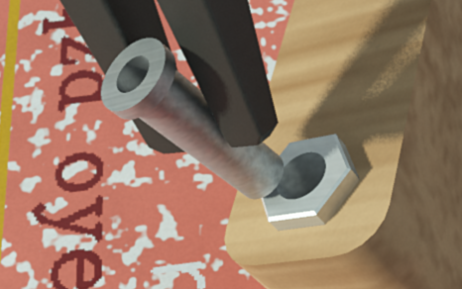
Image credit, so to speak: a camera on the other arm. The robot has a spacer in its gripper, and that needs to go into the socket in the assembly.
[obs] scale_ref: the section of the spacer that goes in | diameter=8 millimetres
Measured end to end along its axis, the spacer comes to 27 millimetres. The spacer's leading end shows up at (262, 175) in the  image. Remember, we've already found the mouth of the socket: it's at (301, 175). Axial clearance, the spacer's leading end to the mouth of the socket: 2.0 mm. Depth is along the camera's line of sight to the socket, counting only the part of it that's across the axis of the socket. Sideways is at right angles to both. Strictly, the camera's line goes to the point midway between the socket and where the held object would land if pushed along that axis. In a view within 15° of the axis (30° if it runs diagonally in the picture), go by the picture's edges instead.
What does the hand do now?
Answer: Tilt the spacer's tail end 5.9 degrees right and 3.7 degrees farther from the camera, pivoting on its tip. Move the spacer 4.3 mm right and 3.8 mm closer to the camera. Then push it straight in.
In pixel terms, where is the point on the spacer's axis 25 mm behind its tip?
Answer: (144, 83)
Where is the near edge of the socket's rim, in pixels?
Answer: (314, 189)
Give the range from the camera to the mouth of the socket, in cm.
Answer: 13.2 cm
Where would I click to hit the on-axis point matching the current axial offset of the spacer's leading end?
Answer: (294, 167)
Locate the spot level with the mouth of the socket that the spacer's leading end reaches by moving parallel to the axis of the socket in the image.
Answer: (269, 183)
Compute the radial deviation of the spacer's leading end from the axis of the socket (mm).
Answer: 5.7 mm
